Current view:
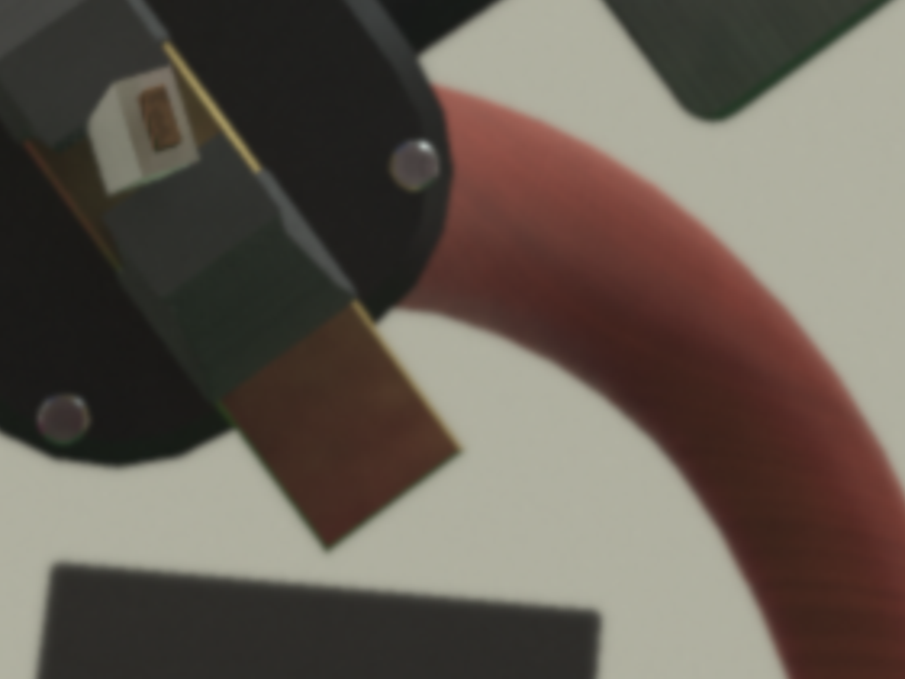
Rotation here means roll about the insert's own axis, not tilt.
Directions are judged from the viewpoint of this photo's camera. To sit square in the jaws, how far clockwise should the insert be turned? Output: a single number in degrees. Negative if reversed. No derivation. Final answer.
-18
